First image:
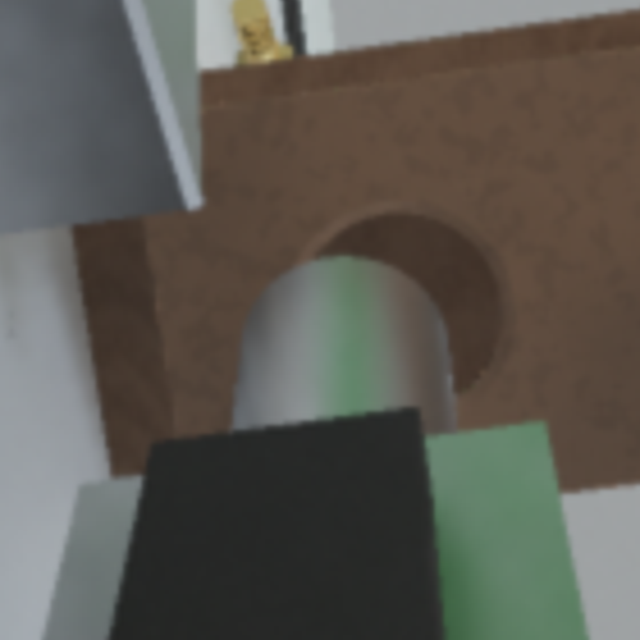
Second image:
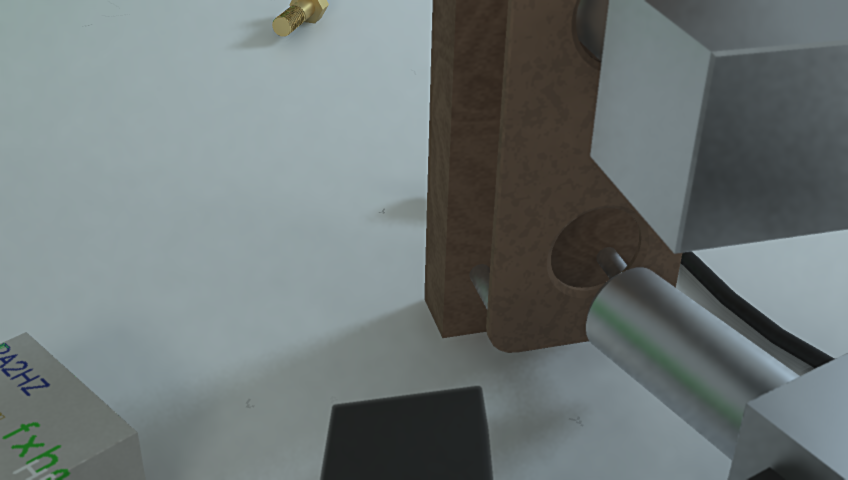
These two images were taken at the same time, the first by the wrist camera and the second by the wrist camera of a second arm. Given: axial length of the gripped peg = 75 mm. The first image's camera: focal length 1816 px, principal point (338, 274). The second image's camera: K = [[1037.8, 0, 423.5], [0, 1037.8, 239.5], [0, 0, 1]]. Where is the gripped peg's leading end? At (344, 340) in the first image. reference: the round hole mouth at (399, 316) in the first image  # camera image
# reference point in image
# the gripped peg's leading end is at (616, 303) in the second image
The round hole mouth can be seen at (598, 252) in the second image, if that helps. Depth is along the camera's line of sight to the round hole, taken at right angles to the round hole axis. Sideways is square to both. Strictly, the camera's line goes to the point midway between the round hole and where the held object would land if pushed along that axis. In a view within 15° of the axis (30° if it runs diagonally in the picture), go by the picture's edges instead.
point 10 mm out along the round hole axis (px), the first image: (398, 335)
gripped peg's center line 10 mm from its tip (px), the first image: (344, 394)
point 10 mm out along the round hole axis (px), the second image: (618, 280)
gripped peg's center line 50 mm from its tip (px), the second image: (819, 459)
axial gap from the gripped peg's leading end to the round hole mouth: 10.9 mm
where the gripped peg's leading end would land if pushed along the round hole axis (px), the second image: (594, 273)
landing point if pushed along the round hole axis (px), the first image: (348, 319)

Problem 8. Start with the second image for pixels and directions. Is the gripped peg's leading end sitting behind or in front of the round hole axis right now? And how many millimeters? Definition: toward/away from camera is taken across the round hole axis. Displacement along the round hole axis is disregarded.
behind, 3.8 mm

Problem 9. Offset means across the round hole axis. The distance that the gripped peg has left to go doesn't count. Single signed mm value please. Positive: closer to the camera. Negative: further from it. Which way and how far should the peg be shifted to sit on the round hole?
3.8

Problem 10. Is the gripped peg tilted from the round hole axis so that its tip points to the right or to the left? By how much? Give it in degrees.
left, 14°

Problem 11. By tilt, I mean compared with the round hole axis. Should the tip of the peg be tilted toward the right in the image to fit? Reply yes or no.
yes

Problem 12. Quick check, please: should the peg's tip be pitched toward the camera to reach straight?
No

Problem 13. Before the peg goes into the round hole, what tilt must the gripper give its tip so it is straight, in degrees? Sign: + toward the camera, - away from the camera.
-10°

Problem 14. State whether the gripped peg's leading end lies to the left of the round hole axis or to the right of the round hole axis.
left

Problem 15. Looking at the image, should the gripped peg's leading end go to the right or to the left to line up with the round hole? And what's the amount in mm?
right, 3.1 mm
